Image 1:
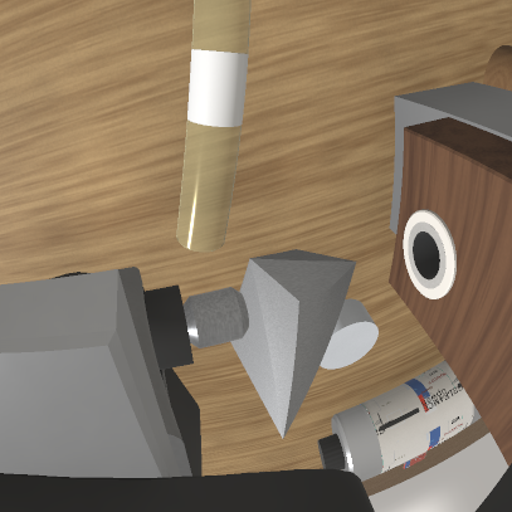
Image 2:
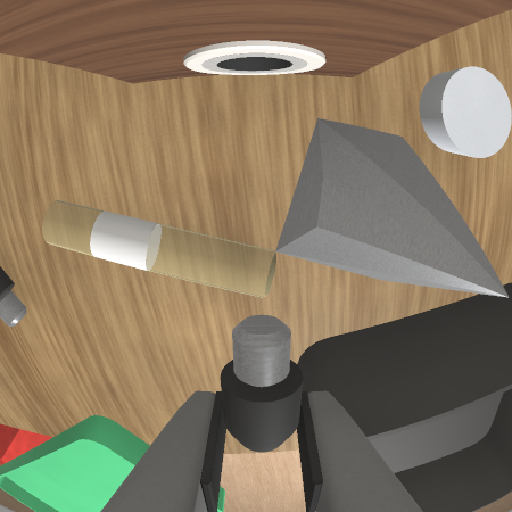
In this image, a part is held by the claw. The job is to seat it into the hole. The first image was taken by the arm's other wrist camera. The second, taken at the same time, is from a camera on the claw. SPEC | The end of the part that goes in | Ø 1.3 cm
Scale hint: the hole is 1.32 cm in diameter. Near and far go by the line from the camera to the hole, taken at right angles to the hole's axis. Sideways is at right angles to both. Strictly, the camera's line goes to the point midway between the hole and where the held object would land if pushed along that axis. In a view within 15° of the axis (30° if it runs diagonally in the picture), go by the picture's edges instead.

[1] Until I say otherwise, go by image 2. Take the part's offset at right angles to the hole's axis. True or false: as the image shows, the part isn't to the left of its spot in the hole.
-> True
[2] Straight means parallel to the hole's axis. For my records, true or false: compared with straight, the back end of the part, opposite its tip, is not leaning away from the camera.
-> True
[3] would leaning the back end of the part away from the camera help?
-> yes
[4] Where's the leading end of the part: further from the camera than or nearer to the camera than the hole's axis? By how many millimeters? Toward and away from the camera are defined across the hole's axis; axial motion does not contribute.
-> nearer, 0.3 mm
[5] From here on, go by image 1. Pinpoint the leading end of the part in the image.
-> (243, 310)
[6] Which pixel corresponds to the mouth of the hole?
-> (425, 255)
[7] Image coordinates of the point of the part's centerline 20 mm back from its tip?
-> (160, 329)
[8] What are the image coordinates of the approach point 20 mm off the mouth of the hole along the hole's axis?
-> (364, 276)
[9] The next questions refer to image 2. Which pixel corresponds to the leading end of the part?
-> (261, 324)
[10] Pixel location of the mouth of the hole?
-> (254, 64)
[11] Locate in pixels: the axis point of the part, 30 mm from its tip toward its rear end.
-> (261, 421)
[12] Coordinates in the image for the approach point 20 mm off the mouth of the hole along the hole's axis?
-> (255, 174)
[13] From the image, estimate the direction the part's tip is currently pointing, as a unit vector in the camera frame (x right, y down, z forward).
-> [0.00, -0.96, -0.27]
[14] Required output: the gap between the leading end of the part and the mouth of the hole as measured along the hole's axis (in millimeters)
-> 51.8 mm
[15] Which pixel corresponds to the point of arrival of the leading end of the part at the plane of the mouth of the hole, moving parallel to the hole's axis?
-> (259, 64)
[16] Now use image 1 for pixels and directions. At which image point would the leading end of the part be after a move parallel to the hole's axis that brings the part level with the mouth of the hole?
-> (425, 258)
